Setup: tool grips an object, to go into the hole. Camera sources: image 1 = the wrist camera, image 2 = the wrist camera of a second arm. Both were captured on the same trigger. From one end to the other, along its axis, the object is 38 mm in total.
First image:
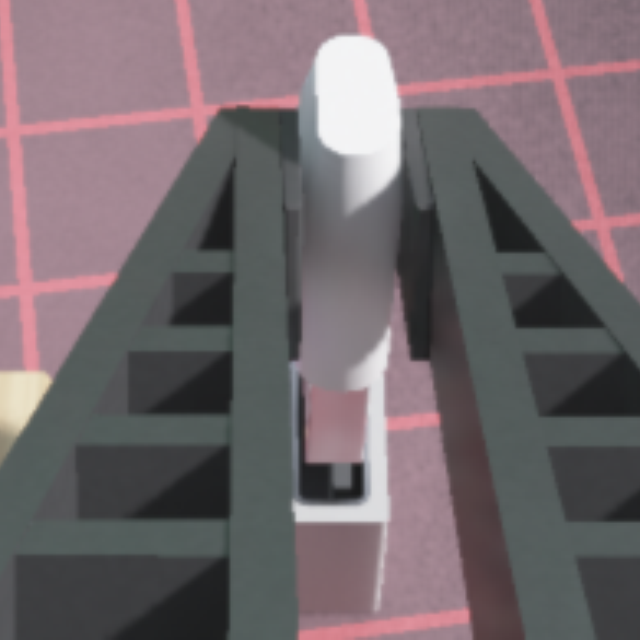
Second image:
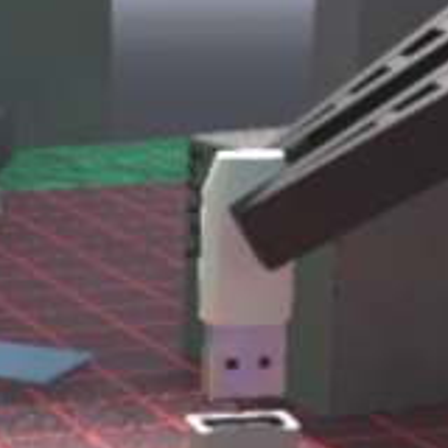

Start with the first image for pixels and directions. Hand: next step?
It's lined up and straight, so guide it straight in.
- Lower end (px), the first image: (332, 395)
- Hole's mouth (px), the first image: (330, 427)
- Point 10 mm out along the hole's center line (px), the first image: (334, 360)
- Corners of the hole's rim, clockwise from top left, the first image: (296, 357), (360, 357), (365, 500), (298, 500)
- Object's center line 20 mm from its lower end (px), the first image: (343, 250)
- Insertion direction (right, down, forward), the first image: [-0.02, 0.72, 0.69]
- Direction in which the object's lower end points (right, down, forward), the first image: [-0.03, 0.72, 0.69]
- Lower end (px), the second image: (242, 394)
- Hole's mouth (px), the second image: (242, 421)
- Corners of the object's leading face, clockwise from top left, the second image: (201, 391), (275, 388), (283, 396), (209, 399)
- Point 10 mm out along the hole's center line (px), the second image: (244, 361)
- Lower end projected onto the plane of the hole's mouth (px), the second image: (241, 421)
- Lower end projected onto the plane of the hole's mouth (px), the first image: (330, 426)
